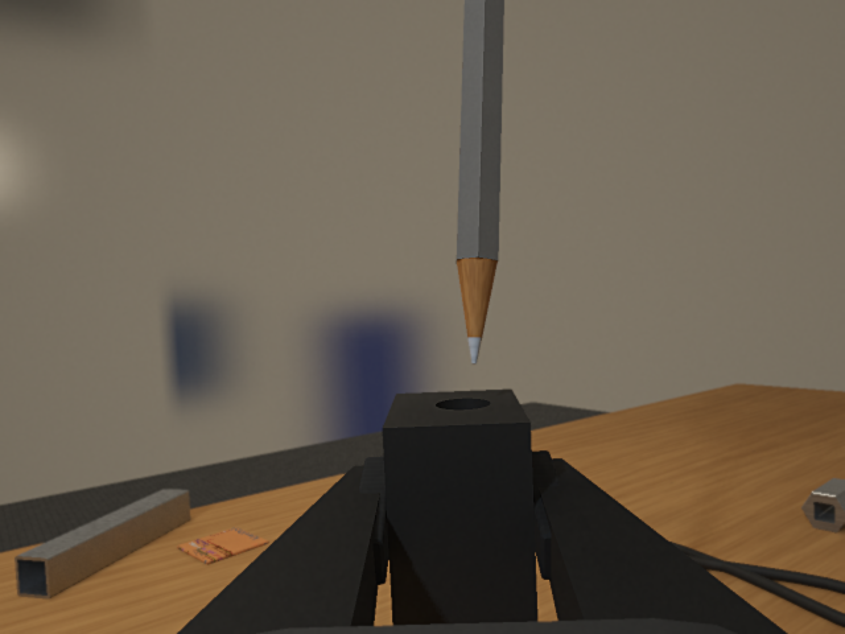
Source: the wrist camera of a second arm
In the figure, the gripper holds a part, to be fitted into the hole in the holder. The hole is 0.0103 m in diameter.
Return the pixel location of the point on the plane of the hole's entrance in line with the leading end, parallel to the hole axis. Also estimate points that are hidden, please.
(476, 404)
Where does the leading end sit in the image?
(474, 363)
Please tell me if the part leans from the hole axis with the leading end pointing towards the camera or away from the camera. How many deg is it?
11° towards
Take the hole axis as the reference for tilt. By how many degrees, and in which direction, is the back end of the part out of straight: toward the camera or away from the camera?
11°, away from the camera
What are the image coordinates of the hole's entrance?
(463, 403)
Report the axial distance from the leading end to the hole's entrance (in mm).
7.6
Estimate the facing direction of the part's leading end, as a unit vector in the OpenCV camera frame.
[-0.04, 0.99, -0.13]
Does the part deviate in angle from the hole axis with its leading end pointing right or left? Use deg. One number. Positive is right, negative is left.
-4
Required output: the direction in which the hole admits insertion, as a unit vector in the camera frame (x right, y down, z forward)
[0.05, 1.00, 0.07]
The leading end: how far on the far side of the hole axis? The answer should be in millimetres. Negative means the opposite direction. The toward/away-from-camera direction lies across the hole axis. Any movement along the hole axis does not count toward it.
-1.0
